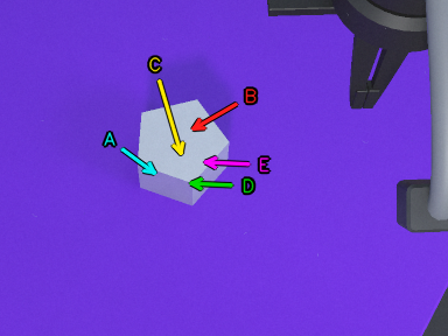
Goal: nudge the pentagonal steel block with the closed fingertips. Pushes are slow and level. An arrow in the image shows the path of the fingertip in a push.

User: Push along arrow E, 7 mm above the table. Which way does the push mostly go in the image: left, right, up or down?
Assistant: left

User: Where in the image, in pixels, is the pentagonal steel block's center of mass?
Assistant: (179, 152)

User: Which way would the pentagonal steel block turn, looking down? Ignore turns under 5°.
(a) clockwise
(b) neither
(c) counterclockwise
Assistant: b
